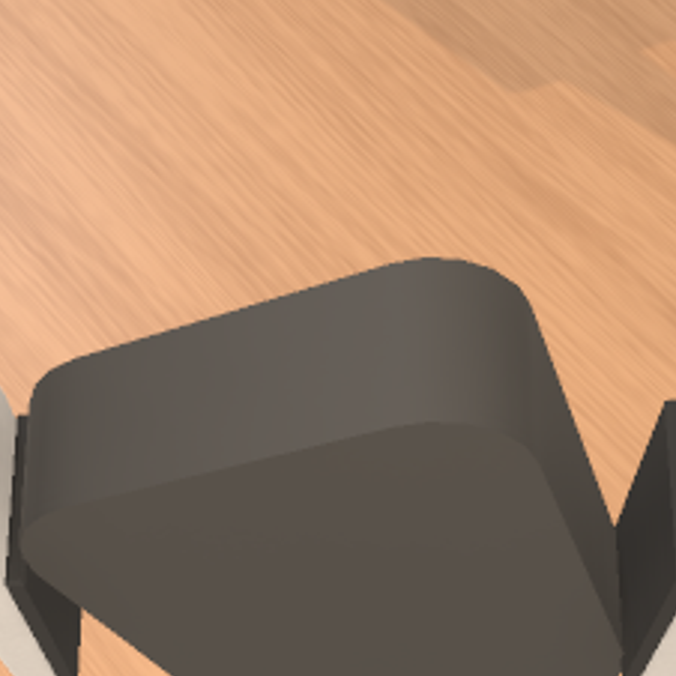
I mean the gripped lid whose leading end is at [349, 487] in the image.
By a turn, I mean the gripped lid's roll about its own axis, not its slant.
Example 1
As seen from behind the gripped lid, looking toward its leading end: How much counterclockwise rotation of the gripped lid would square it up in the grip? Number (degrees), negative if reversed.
-21
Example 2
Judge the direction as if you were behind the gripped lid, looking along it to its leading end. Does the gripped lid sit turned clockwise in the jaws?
No
